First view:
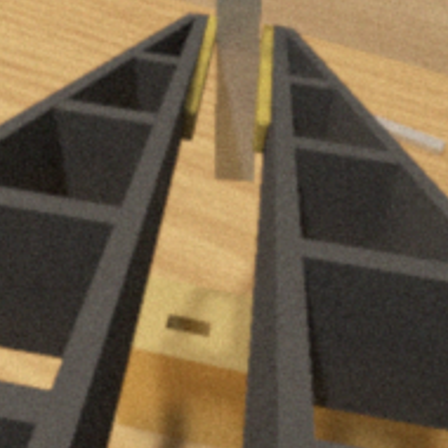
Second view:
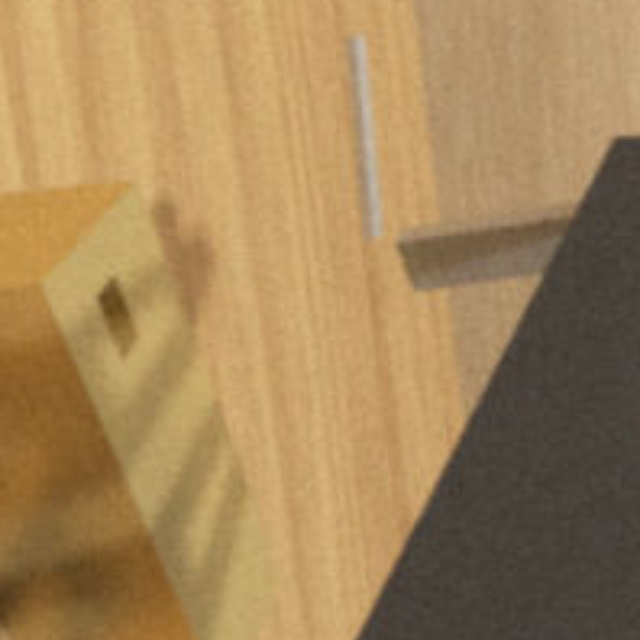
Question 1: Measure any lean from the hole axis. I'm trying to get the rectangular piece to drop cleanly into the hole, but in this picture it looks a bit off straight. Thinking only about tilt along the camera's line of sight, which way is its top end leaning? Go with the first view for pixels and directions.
Toward the camera
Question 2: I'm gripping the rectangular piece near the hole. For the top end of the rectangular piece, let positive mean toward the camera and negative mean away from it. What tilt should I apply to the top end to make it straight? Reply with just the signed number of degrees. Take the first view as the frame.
-4
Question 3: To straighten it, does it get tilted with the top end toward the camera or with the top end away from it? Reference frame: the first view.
Top away
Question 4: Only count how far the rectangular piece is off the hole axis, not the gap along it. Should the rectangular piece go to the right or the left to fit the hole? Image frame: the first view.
It should go to the left.
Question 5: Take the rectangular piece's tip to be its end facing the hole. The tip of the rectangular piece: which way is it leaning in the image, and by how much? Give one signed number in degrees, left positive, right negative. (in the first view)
-7°
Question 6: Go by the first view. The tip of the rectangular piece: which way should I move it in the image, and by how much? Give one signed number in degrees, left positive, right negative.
7°
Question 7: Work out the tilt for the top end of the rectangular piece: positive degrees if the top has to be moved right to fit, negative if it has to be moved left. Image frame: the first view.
+7°
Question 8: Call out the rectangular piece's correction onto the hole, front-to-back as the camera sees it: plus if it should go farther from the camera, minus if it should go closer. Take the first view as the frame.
-10.4 mm
